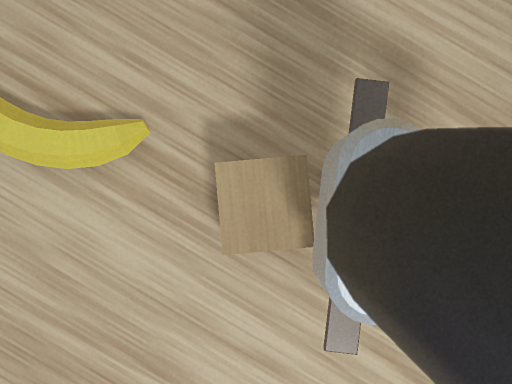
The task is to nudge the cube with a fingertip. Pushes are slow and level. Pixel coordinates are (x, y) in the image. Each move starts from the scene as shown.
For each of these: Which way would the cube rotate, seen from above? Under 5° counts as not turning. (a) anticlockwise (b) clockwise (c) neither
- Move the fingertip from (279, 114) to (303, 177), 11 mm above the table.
b
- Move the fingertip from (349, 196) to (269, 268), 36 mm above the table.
b
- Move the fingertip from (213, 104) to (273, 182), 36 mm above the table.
b
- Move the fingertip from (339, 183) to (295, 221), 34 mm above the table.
b
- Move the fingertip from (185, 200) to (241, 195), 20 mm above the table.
b
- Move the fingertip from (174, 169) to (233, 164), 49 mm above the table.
b
